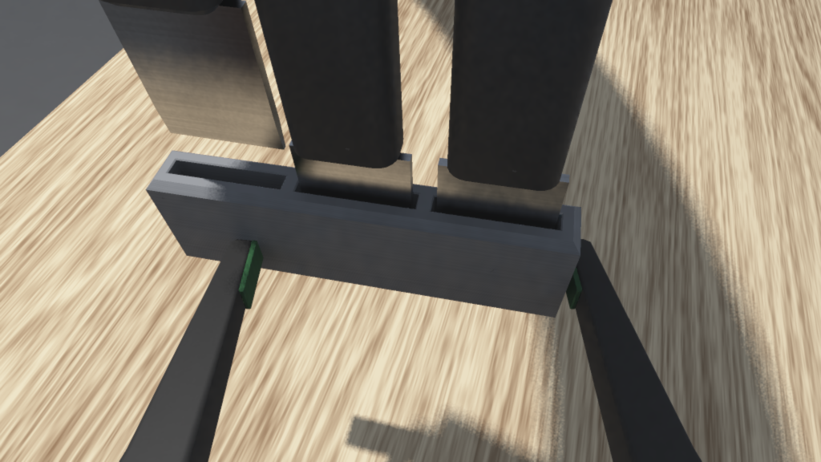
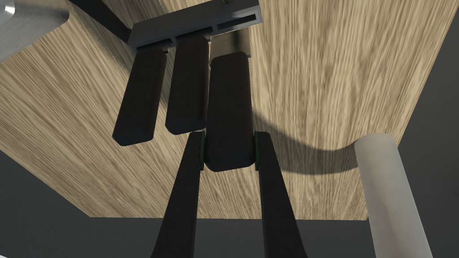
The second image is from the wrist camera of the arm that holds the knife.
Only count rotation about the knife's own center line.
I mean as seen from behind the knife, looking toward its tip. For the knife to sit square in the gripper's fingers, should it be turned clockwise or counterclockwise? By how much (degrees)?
Clockwise, 16.5 deg
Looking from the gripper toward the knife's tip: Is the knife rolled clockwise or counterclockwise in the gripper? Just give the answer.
Counterclockwise
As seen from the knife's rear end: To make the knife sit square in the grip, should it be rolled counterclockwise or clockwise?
Clockwise
